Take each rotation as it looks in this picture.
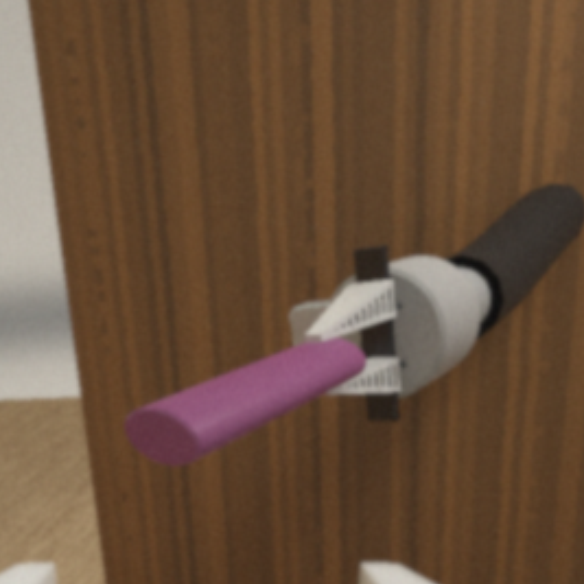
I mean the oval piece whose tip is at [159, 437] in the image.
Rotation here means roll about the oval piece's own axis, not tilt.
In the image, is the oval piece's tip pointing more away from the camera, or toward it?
Toward

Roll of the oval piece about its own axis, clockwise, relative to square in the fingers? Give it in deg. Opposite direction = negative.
9.9
